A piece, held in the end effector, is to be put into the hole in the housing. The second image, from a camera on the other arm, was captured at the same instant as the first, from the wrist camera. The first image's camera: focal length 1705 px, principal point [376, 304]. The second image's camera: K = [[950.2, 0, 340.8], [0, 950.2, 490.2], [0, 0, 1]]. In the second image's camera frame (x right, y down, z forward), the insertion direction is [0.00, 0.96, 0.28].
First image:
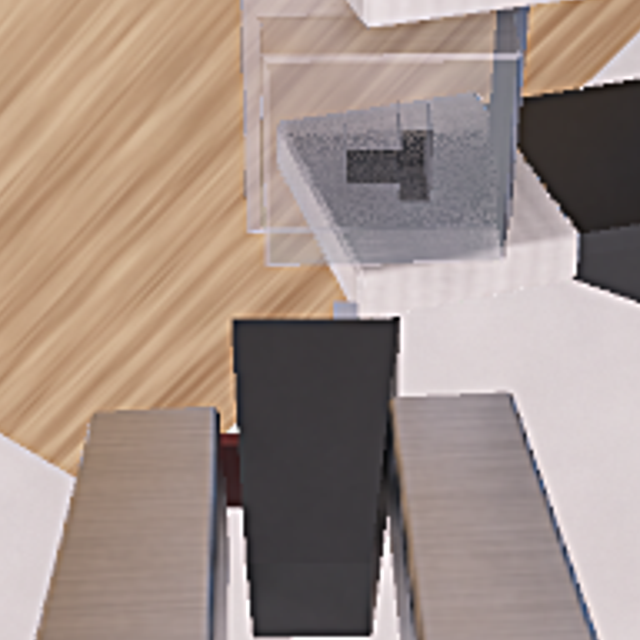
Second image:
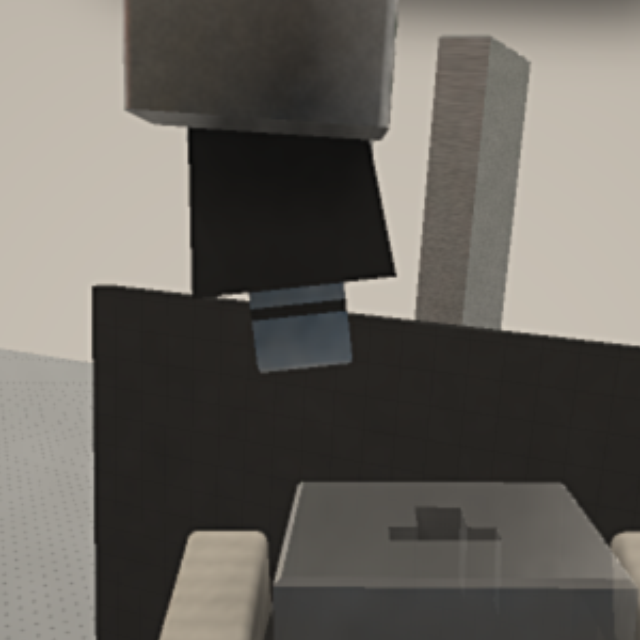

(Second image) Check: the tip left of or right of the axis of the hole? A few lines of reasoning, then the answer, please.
Tip at [306, 363], hole at [441, 523]
Gap along the axis ≈ 9.1 mm
Pushed straight in, it lands at [308, 496]
Its miss has a component of 132.4 px left
Scale that way ≈ 15.21 px/mm
Offset = 132.4 / 15.21 = 8.7 mm
Answer: Left
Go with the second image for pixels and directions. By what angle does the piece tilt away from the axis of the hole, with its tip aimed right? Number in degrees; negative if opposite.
6
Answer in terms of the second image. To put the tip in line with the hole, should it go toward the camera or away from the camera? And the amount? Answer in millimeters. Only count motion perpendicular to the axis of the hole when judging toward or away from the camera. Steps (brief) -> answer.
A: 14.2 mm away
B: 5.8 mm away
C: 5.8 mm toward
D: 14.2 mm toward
The second image: tip at [306, 363], hole at [441, 523]
The first image: tip at [318, 329], hole at [389, 166]
Let g be the gap along the axis, d the offset away from the second image's camera, and s the offset to the right in the second image
s ≈ -8.7 mm
In the second image it looks 10.3 mm out along the axis: 0.95 g + 0.31 d + 0.02 s = 10.3
In the first image it looks -7.0 mm across the axis (right is positive): -0.99 d + 0.15 s = -7.0
Solving: g = 9.1 mm, d = 5.8 mm
Answer: C
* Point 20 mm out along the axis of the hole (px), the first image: [411, 327]
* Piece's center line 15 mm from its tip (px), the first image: [314, 480]
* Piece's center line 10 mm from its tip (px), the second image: [289, 207]
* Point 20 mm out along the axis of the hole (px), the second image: [450, 188]
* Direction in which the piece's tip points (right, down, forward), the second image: [0.11, 0.97, 0.22]
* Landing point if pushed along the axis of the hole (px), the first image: [314, 258]
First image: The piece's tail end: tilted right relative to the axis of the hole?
No
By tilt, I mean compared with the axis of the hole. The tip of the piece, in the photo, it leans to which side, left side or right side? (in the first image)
right
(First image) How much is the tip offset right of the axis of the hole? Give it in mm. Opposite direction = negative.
-6.6
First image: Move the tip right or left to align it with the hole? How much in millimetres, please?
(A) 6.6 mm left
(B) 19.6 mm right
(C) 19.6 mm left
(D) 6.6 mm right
D
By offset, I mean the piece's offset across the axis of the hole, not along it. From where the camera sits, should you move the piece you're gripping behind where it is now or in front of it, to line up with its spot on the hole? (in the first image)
In front
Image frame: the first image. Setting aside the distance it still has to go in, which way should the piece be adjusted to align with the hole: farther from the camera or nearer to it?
Nearer
